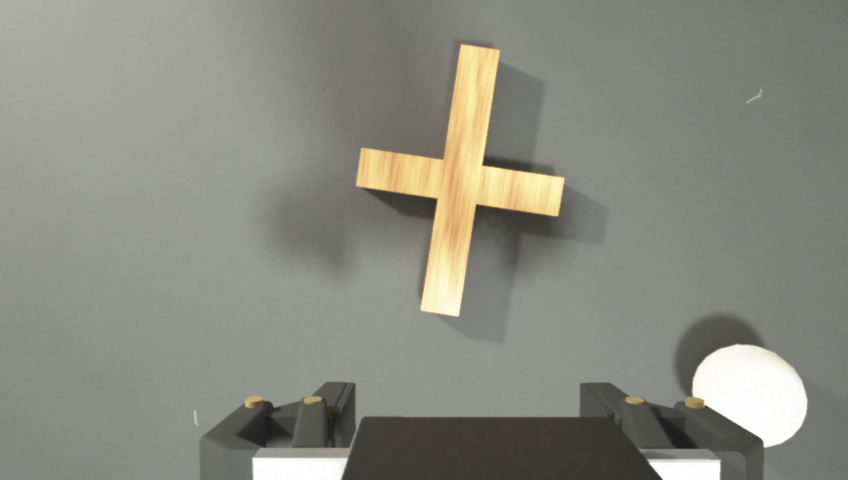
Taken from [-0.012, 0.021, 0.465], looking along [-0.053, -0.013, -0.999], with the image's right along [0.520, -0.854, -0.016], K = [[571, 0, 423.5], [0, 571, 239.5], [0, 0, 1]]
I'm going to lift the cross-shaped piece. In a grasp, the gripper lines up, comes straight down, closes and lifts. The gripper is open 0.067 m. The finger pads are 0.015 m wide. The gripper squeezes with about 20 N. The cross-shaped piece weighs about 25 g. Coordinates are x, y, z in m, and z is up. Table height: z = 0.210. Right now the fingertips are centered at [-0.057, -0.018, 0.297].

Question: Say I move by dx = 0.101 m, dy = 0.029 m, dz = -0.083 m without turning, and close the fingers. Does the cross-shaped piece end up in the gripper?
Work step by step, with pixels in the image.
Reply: Open fingertips: [443, 113] and [597, 111]
Their height above the table: 0.004 m
Way in: clear.
The fingers overlap it by 0.011 m from their tips.
Width at the pads: 0.023 m
Once gripped, the pads press on it head-on.
Weight: about 25 g
Center of mass: [459, 182], 0.031 m horizontally from the middle of where it's gripped
The pads can hold that.
Answer: Yes

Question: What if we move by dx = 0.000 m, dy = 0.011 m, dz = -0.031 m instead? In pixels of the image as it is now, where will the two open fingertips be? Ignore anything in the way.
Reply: [341, 360] and [530, 360]

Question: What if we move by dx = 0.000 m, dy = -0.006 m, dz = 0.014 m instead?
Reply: [368, 434] and [612, 435]

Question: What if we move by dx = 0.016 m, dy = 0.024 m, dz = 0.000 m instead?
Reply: [313, 321] and [538, 321]
